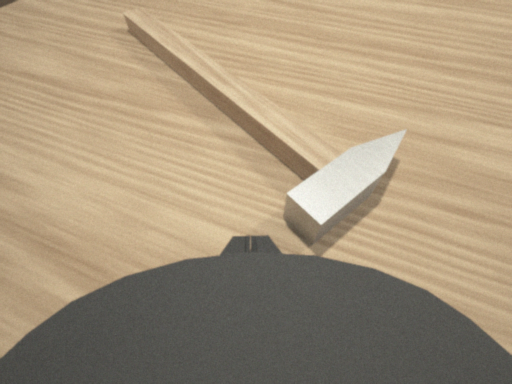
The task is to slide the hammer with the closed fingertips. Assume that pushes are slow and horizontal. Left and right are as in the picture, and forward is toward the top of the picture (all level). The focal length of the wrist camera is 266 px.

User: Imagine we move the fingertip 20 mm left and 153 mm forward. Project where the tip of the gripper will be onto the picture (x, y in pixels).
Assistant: (227, 66)

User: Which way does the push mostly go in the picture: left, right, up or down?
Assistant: up

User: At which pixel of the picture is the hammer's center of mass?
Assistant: (313, 160)

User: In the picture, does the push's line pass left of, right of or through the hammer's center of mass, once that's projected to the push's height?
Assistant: Left of it

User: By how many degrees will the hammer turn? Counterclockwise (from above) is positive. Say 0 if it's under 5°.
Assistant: -17

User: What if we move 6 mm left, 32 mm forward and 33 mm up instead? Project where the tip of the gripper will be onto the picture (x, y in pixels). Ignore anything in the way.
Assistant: (236, 144)
